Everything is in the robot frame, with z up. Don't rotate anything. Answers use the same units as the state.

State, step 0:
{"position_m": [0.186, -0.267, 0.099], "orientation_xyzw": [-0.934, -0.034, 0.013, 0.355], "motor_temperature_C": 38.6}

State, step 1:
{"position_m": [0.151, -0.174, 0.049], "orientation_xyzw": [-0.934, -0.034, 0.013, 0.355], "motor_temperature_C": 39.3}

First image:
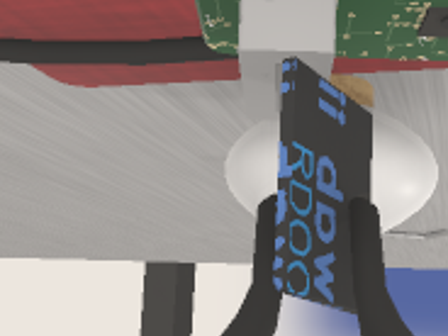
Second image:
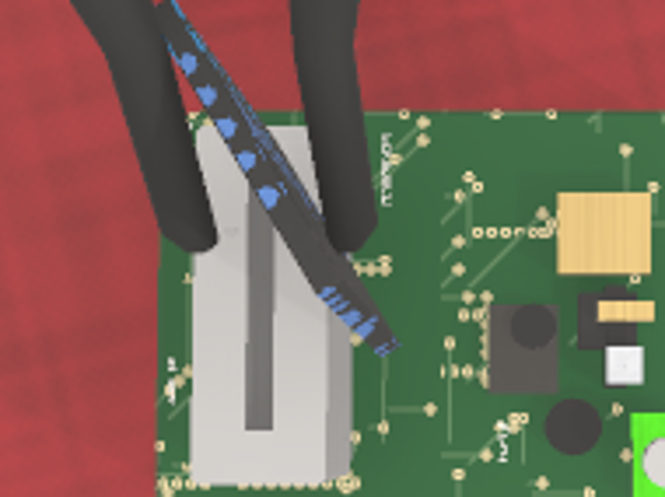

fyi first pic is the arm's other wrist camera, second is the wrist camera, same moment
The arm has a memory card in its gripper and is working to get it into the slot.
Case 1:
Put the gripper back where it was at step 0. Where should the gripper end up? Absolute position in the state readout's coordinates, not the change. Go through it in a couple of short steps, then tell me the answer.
Now at [0.151, -0.174, 0.049]
Move by [0.035, -0.093, 0.050]
x: 0.151 + 0.035 = 0.186
y: -0.174 - 0.093 = -0.267
z: 0.049 + 0.050 = 0.099
Answer: [0.186, -0.267, 0.099]

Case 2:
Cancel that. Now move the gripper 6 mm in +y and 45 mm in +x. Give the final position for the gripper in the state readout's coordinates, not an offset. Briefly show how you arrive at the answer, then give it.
Now at [0.151, -0.174, 0.049]
Move by [0.045, 0.006, 0.000]
x: 0.151 + 0.045 = 0.196
y: -0.174 + 0.006 = -0.168
z: 0.049 + 0.000 = 0.049
Answer: [0.196, -0.168, 0.049]

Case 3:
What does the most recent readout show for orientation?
[-0.934, -0.034, 0.013, 0.355]
